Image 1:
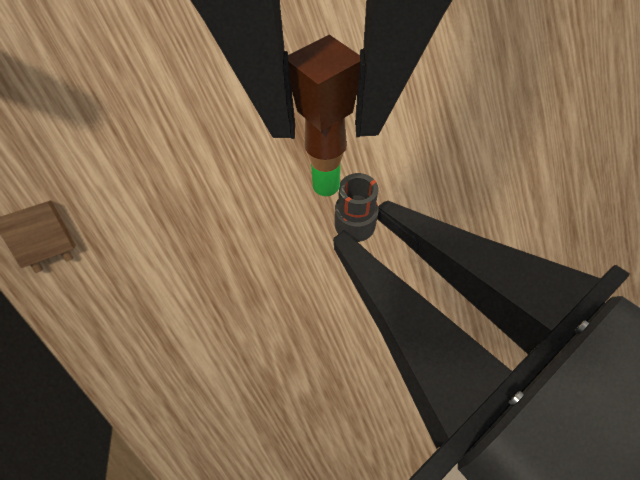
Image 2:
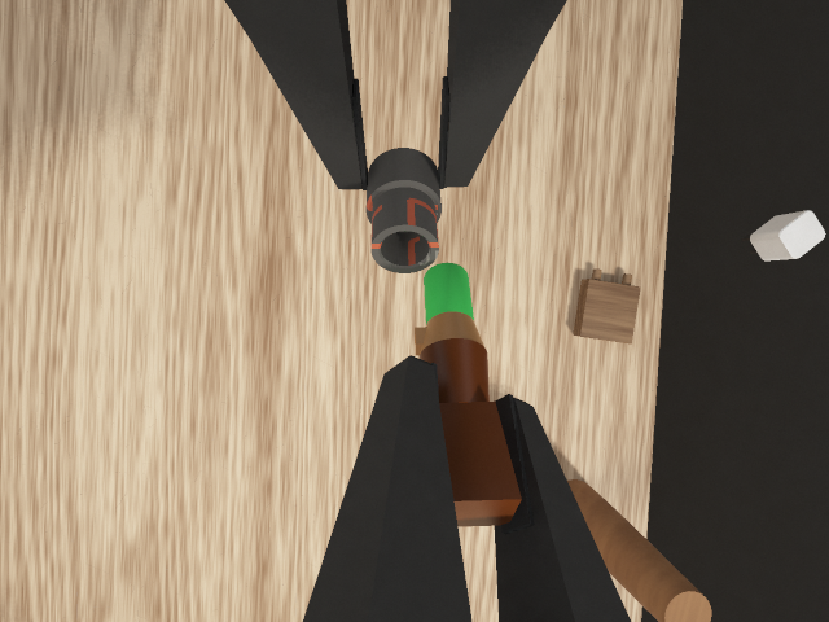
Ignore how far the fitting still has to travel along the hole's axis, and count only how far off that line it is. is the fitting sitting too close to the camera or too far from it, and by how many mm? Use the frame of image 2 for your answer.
too far from the camera, 9.1 mm
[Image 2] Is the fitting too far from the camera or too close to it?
Too far from the camera, by 9.1 mm.
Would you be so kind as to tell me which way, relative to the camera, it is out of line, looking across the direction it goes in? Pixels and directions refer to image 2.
Away from the camera
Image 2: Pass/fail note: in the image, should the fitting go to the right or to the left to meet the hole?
To the left
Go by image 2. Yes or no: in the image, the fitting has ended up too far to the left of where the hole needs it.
No
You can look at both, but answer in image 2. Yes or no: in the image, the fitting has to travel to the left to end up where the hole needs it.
Yes
